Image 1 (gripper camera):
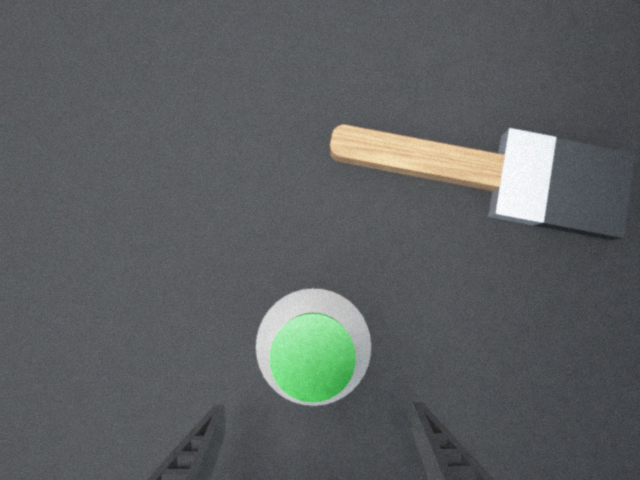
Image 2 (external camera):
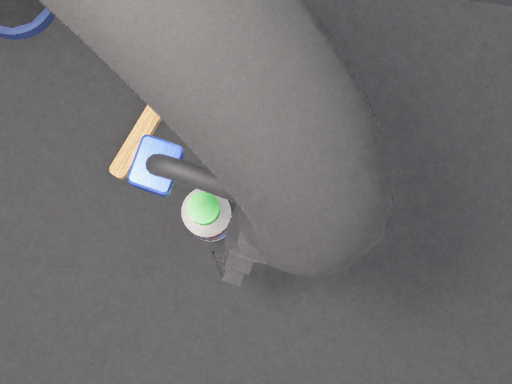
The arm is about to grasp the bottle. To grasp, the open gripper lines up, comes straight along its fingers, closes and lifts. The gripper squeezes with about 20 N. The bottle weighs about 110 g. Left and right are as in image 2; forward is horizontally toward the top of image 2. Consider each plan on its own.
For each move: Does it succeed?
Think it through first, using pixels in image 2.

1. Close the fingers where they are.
Open fingertips: (216, 250) and (240, 180)
Their height above the table: 10.5 cm
Way in: clear.
Between the pads: nothing. They close 0.4 cm to the side of it.
Answer: No

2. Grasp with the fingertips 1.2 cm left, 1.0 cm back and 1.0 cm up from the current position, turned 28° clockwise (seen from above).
Open fingertips: (187, 251) and (241, 200)
Their height above the table: 11.5 cm
Way in: clear.
The fingers overlap it by 0.3 cm from their tips.
They only catch its edge, so the first finger pushes it aside.
Answer: No

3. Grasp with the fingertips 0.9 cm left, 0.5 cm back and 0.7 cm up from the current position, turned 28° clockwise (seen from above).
Open fingertips: (191, 245) and (245, 194)
Their height above the table: 11.2 cm
Way in: clear.
The fingers overlap it by 0.7 cm from their tips.
They meet a corner or a slope.
That's too steep for friction to hold.
Answer: No
